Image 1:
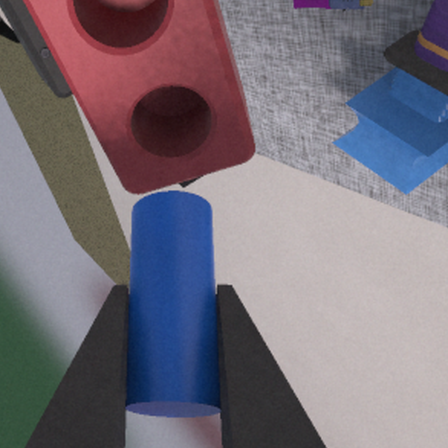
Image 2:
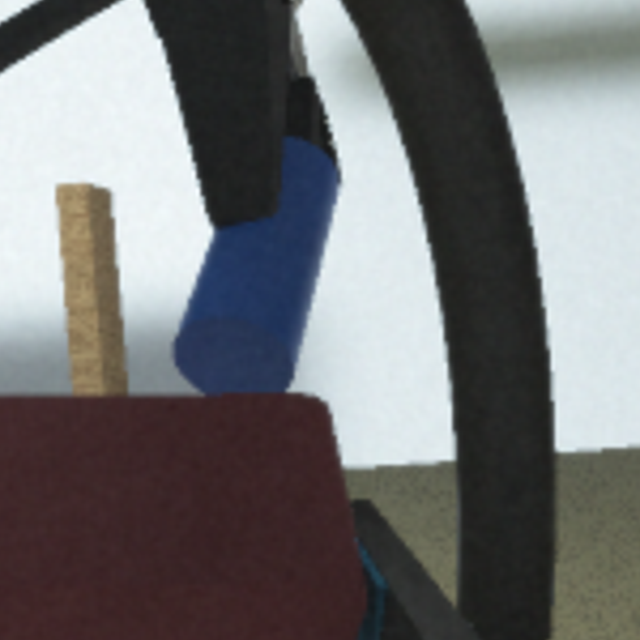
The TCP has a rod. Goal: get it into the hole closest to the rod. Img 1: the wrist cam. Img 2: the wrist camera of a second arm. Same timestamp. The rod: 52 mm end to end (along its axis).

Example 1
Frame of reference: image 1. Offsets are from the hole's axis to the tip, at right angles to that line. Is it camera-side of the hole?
No.
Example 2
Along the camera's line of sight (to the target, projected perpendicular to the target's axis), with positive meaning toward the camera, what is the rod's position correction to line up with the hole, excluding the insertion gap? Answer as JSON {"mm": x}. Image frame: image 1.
{"mm": 11}
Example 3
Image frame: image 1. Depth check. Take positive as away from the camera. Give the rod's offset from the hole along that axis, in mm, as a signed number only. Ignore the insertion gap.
+11
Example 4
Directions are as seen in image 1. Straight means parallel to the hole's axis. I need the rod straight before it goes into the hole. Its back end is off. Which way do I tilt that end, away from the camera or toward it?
Toward the camera.
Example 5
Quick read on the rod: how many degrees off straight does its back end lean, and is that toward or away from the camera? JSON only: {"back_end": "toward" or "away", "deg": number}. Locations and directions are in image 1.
{"back_end": "away", "deg": 18}
